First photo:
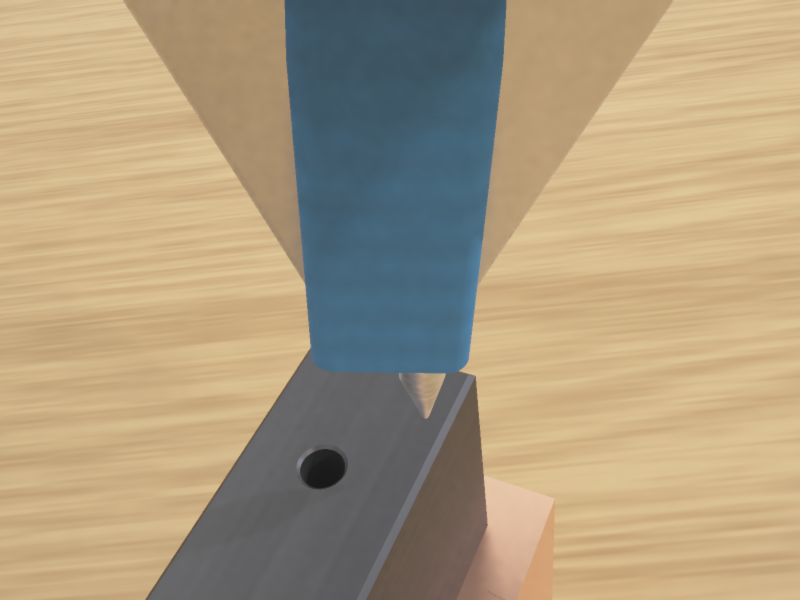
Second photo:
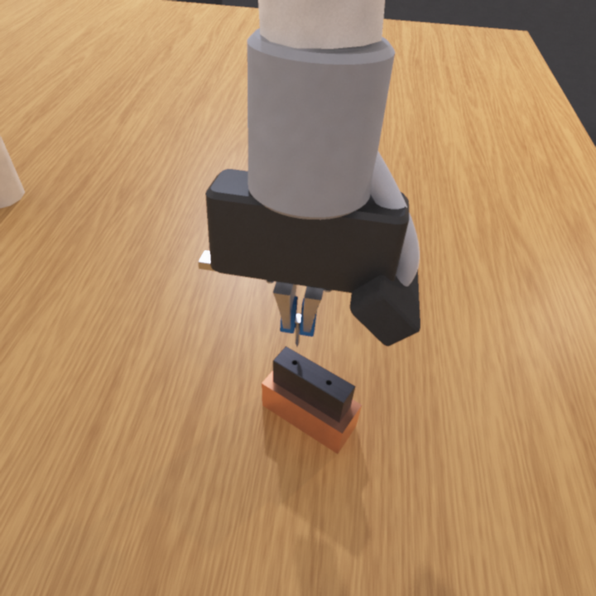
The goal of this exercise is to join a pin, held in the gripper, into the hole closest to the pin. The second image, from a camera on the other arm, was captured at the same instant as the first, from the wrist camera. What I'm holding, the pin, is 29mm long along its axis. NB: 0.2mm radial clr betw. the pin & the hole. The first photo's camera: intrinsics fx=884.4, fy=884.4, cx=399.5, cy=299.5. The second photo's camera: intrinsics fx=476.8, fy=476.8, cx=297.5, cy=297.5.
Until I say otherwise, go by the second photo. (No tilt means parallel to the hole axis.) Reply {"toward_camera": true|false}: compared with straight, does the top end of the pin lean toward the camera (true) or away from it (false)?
{"toward_camera": false}

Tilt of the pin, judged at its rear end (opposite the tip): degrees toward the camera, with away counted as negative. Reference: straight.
-3°

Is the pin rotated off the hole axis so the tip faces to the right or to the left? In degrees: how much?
right, 1°

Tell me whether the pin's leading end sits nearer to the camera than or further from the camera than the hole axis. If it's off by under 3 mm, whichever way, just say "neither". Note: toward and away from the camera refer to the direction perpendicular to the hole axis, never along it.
further

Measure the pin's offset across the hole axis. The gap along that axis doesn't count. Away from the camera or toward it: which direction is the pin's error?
Away from the camera.
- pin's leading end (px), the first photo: (425, 415)
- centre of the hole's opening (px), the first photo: (321, 466)
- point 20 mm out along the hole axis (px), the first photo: (268, 301)
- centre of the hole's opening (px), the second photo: (294, 362)
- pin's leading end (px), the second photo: (297, 346)
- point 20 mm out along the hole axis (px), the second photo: (295, 344)
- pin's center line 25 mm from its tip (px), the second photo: (298, 322)
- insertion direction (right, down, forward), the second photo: [-0.04, 0.68, 0.73]
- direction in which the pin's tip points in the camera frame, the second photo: [-0.03, 0.71, 0.70]
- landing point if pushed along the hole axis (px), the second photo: (296, 352)
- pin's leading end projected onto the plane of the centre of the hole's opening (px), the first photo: (432, 458)

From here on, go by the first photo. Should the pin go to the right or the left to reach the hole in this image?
The left

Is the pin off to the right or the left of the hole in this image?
The right
